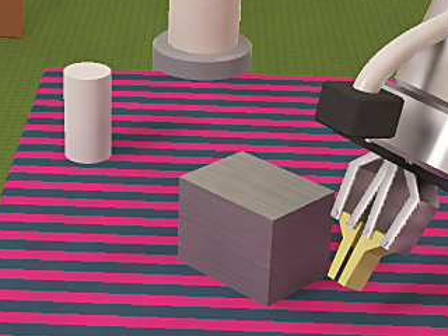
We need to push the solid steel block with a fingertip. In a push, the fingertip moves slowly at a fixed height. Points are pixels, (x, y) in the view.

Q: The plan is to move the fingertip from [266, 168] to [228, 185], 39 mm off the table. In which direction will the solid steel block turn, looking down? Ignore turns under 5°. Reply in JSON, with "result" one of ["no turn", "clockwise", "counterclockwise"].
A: {"result": "counterclockwise"}
